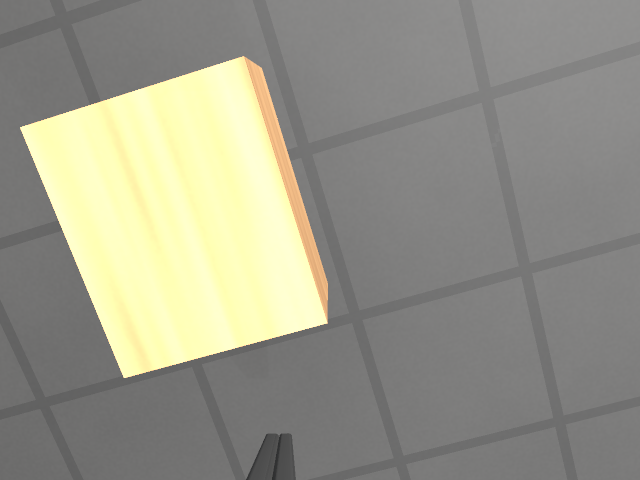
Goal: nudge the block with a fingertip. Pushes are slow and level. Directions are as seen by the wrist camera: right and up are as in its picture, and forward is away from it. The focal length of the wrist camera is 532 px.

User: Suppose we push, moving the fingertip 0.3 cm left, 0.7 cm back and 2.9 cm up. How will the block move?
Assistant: It slides, and turns counterclockwise by about 10° (seen from above).

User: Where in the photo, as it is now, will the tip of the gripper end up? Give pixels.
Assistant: (256, 292)

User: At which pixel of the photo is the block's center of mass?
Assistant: (195, 216)

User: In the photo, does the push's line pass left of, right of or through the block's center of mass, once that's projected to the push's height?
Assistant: Right of it

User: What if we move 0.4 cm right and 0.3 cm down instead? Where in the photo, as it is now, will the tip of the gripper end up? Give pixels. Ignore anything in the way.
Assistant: (305, 466)
